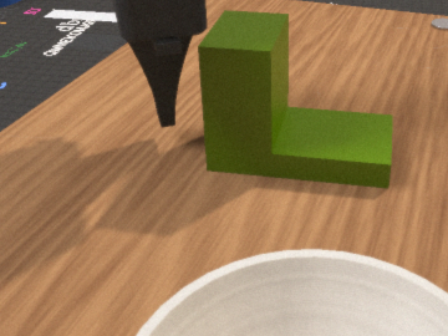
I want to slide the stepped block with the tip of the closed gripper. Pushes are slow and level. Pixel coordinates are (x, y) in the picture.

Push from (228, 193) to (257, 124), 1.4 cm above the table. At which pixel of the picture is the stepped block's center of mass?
(270, 105)

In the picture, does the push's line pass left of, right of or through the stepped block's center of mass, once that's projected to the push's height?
Left of it

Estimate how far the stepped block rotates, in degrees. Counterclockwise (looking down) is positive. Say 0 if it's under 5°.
-20
